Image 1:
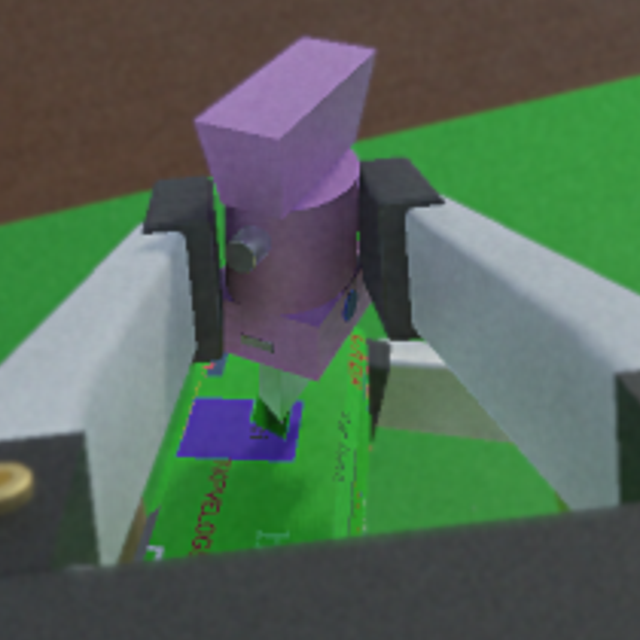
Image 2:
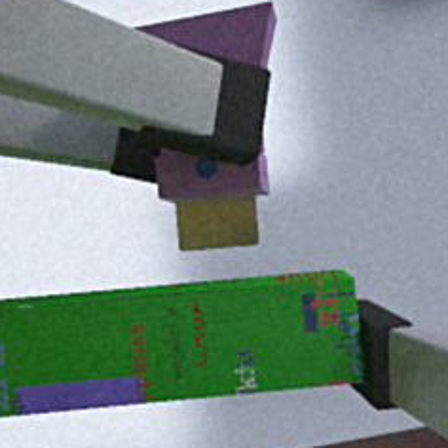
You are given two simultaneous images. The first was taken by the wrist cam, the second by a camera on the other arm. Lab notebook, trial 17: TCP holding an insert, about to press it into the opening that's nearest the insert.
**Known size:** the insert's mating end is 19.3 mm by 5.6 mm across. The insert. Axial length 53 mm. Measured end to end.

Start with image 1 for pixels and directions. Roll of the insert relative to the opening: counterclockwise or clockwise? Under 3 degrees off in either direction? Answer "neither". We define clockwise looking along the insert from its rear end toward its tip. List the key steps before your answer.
Across its tip, its midline runs from (276, 377) to (305, 386)
Matched to the opening, that would run from (275, 380) to (307, 383)
So it's rolled about 18° clockwise
Answer: Clockwise
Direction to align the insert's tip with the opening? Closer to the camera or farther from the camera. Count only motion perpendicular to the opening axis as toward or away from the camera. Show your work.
Image 1: tip at (291, 381), opening at (274, 396)
Image 2: tip at (220, 248), opening at (243, 279)
Let g be the gap along the axis, d the offset away from image 1's camera, and s the offset to the right in image 1
s ≈ 3.0 mm
In image 1 it looks 2.0 mm out along the axis: 0.77 g + 0.64 d - 0.01 s = 2.0
In image 2 it looks -4.6 mm across the axis (right is positive): 0.94 d + 0.35 s = -4.6
Solving: g = 7.6 mm, d = -6.0 mm
Answer: Farther
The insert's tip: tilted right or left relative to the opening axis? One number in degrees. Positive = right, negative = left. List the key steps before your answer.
Tip at (291, 381)
50 mm back along its center line: (292, 104)
If it were straight, that would be at (268, 104)
The difference has a component of 23.3 px right
At about 6.9 px/mm, that's 23.3 / 6.9 = 3.4 mm
Its rear end leans asin(3.4 / 50) = 4° that way, so its tip points left
Answer: -4
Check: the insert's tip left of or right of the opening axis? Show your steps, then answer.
Tip at (291, 381), opening at (274, 396)
Gap along the axis ≈ 7.7 mm
Pushed straight in, it lands at (294, 418)
Its miss has a component of 17.6 px right
Scale that way ≈ 5.89 px/mm
Offset = 17.6 / 5.89 = 3.0 mm
Answer: Right
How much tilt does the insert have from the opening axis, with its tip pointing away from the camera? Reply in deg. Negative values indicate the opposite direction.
1
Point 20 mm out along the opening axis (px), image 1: (265, 299)
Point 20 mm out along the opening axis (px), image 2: (235, 198)
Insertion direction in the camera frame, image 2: [0.09, 0.99, -0.05]
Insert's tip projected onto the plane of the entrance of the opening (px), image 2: (223, 280)
